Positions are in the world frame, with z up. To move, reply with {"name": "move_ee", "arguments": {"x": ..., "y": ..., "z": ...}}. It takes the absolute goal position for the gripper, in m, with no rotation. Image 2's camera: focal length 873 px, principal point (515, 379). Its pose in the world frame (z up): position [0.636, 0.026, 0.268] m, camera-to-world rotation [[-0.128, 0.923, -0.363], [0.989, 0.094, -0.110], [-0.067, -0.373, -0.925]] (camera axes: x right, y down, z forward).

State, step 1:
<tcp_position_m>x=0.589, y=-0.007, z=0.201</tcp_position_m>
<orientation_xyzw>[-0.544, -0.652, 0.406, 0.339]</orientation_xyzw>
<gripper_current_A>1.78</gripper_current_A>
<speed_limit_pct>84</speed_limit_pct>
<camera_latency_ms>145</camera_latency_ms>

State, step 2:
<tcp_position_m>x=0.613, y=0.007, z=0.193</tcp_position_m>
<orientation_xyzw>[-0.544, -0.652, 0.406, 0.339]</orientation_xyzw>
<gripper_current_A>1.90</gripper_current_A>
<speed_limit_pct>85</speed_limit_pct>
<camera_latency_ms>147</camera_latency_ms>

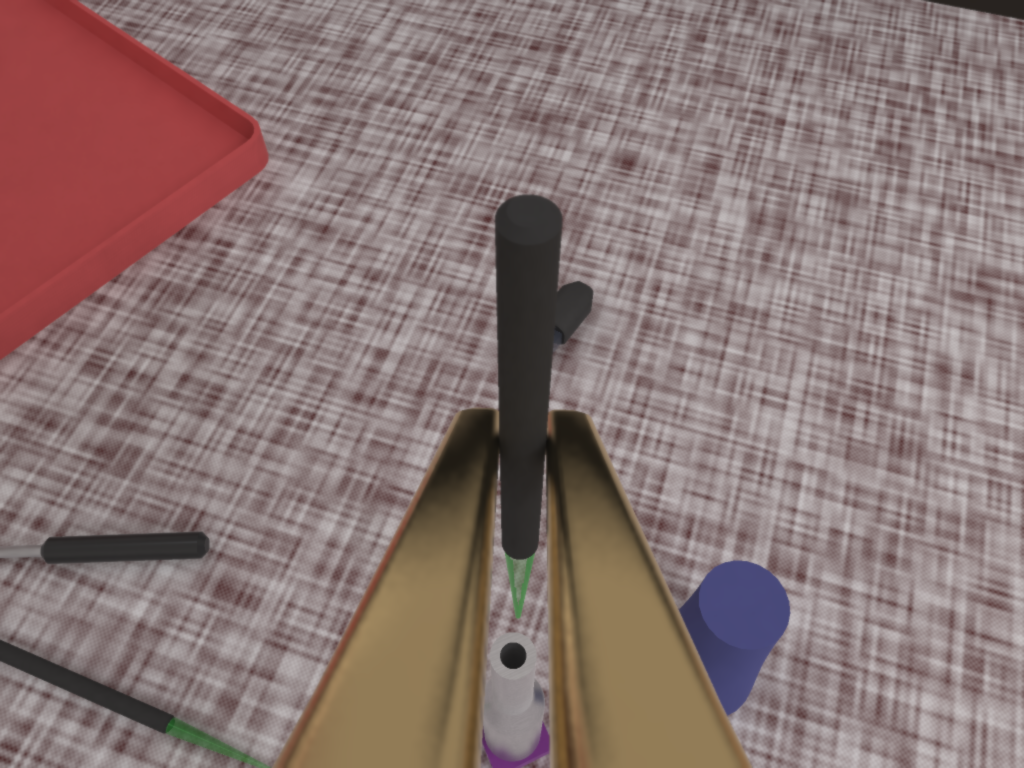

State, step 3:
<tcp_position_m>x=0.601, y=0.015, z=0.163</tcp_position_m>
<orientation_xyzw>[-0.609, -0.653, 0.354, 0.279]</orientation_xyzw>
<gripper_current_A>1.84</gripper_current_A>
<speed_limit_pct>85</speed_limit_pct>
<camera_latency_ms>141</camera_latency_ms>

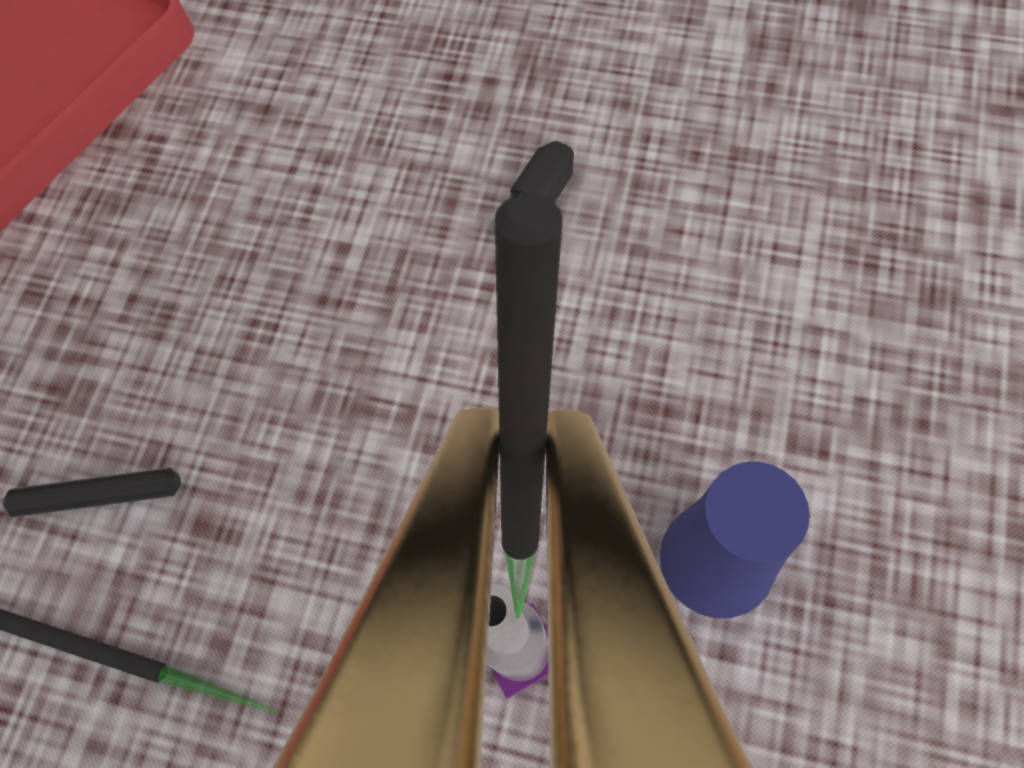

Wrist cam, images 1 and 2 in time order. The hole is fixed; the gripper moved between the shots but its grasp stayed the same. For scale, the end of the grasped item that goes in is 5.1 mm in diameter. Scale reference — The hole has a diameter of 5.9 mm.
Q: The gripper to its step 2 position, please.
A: {"name": "move_ee", "arguments": {"x": 0.613, "y": 0.007, "z": 0.193}}

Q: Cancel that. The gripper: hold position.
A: {"name": "move_ee", "arguments": {"x": 0.601, "y": 0.015, "z": 0.163}}

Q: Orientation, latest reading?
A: [-0.609, -0.653, 0.354, 0.279]
